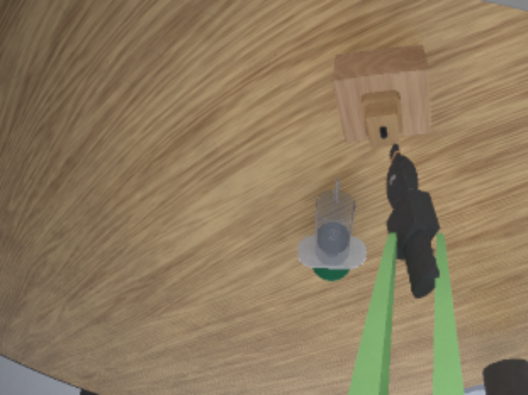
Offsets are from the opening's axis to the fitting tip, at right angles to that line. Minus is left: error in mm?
3 mm
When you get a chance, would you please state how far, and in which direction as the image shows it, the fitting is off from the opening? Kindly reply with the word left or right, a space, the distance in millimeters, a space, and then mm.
right 3 mm
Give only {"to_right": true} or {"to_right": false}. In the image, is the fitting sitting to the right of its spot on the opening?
{"to_right": true}
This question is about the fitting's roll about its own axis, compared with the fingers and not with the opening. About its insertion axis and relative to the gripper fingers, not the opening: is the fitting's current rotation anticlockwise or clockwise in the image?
clockwise
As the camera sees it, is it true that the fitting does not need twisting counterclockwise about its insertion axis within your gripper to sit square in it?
No
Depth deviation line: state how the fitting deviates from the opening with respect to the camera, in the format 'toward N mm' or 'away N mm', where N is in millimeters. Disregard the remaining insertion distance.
toward 2 mm
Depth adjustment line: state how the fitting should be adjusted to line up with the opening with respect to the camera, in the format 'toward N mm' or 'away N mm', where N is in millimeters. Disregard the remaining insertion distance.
away 2 mm
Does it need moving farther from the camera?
Yes.
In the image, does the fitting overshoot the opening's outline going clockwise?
Yes.
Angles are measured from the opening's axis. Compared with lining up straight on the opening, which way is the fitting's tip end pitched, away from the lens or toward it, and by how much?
Away from the lens, 7°
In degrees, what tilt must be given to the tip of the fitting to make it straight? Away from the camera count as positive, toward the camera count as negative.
-7°
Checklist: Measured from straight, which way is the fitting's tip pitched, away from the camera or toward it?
The tip is pitched 7° away from the camera.
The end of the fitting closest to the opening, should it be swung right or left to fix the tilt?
It should be swung right.
